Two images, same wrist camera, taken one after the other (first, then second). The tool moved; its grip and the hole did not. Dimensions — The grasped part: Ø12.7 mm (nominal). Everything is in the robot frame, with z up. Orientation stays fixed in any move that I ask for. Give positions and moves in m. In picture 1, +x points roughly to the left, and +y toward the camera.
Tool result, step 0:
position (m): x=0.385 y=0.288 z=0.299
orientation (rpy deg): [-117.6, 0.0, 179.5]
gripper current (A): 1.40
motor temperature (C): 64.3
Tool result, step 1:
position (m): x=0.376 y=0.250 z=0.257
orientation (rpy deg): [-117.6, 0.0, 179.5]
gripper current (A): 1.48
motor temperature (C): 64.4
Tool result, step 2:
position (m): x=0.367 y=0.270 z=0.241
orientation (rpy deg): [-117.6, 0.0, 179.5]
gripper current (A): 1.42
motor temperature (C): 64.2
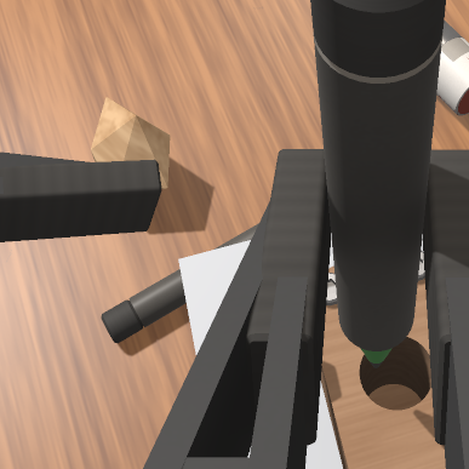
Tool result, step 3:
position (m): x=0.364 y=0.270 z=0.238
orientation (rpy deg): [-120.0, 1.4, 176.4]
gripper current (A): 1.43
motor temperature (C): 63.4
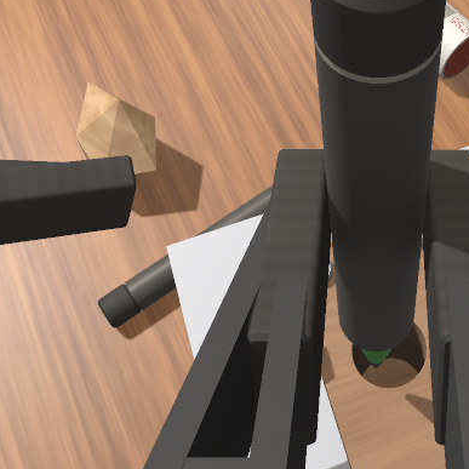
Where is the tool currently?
x=0.364 y=0.270 z=0.238
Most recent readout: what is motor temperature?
63.4 C
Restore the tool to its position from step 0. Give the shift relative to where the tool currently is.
x=0.021 y=0.018 z=0.061
